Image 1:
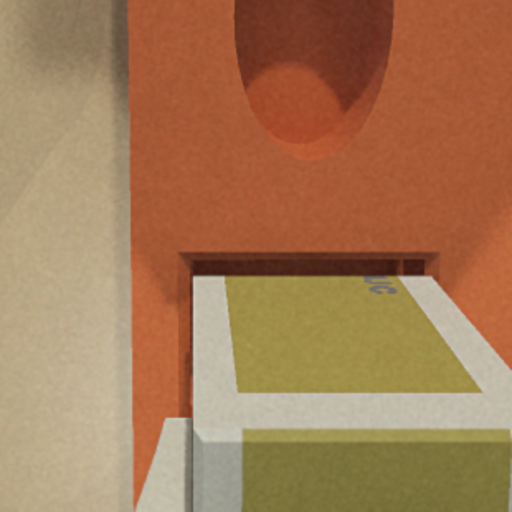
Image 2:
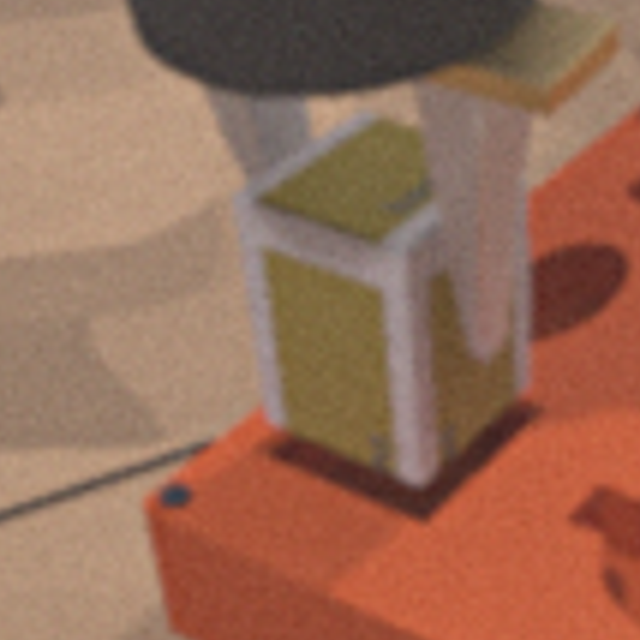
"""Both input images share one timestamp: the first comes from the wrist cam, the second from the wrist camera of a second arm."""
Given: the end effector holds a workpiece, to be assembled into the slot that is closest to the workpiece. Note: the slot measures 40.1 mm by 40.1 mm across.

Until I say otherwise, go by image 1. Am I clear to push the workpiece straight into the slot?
Yes. It's lined up and straight, so guide it straight in.
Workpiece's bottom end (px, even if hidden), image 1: (309, 387)
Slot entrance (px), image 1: (306, 376)
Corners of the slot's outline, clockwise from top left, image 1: (189, 263), (428, 263), (419, 484), (189, 484)
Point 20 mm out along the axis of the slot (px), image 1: (323, 432)
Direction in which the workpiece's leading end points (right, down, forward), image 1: [0.00, -0.15, 0.99]
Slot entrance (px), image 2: (401, 429)
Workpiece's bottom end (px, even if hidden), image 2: (400, 406)
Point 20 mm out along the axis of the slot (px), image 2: (395, 349)
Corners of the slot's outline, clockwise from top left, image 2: (263, 448), (381, 351), (535, 410), (424, 516)
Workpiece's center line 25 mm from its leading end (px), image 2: (391, 303)
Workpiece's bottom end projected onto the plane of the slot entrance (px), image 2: (401, 427)
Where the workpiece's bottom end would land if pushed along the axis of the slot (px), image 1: (305, 373)
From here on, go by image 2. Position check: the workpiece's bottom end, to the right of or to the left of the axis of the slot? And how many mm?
0.1 mm right
